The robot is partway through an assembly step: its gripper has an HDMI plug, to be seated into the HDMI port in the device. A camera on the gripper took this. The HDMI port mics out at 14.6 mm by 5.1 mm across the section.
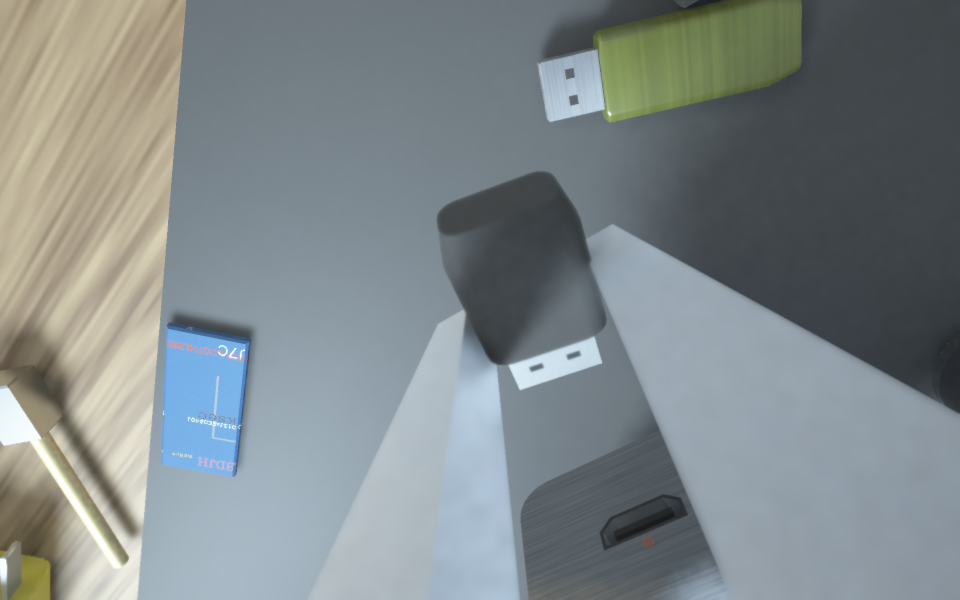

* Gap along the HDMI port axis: 32.2 mm
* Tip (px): [557, 367]
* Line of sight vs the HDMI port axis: 43 degrees
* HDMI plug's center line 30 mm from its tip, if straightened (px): [463, 219]
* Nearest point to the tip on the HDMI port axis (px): [556, 390]
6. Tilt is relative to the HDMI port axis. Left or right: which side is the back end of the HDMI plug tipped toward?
Right
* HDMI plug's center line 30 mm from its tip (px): [506, 230]
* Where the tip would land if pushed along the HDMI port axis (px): [638, 492]
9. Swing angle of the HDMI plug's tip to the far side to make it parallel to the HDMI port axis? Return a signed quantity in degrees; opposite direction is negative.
-19
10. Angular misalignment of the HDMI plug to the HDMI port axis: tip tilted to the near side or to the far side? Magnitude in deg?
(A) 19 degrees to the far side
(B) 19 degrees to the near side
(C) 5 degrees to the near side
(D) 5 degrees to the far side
A
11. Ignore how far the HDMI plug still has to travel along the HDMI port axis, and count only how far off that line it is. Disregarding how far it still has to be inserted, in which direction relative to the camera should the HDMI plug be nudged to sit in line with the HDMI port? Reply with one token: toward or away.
toward
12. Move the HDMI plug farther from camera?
No
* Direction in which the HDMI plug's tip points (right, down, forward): [0.31, 0.68, 0.66]
